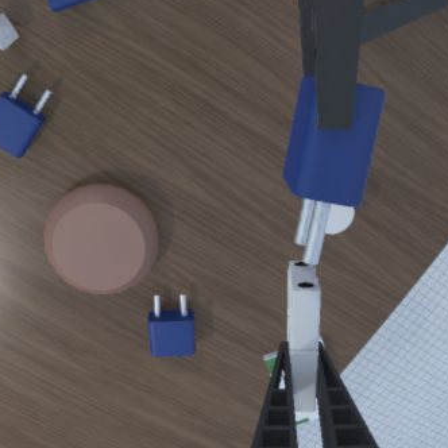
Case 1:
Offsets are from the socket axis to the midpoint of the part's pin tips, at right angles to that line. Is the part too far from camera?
No
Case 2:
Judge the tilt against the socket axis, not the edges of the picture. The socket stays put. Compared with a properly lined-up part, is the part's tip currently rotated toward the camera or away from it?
The tip is rotated 2° toward the camera.
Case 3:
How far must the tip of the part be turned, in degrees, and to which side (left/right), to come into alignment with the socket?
11 degrees, right
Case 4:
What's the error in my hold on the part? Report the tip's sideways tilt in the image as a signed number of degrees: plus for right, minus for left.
-11°
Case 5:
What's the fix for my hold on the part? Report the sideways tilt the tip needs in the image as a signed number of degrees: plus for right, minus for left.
11°
